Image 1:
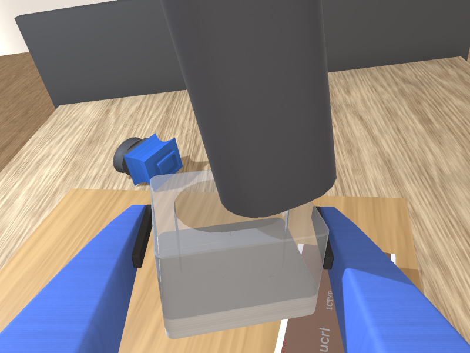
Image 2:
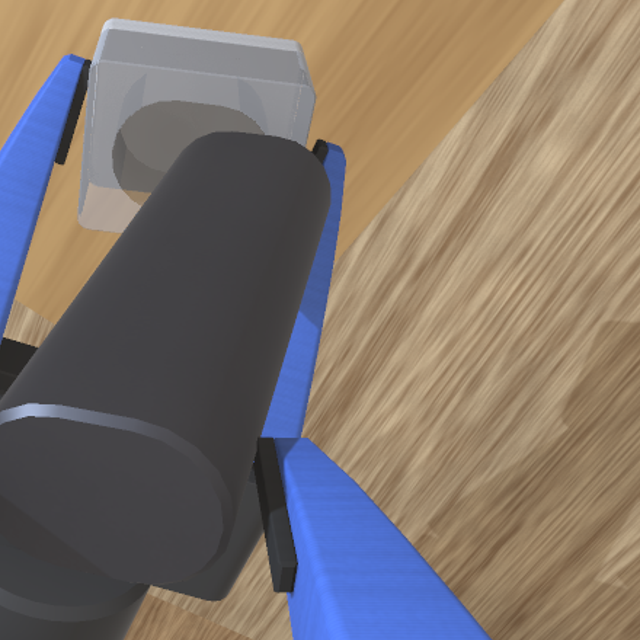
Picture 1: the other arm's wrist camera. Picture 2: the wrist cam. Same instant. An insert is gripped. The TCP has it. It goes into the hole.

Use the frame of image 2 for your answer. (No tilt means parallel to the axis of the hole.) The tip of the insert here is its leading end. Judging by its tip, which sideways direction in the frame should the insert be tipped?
Left

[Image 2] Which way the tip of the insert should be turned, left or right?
It should be turned to the left.

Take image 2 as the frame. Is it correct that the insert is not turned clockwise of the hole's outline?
Yes

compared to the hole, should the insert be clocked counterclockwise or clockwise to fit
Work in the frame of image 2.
clockwise

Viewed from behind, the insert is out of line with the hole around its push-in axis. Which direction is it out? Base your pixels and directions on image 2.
Counterclockwise

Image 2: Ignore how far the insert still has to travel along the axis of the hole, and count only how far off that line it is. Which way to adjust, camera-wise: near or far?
Near.

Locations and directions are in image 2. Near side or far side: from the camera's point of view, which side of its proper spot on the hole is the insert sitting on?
Far side

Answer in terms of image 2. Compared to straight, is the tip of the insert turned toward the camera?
No

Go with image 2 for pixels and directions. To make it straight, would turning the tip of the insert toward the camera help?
Yes

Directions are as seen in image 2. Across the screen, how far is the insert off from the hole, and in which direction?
13 mm to the right

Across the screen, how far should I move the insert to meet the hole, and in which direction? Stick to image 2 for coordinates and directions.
13 mm to the left

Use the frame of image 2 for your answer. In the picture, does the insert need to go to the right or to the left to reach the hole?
It needs to go to the left.
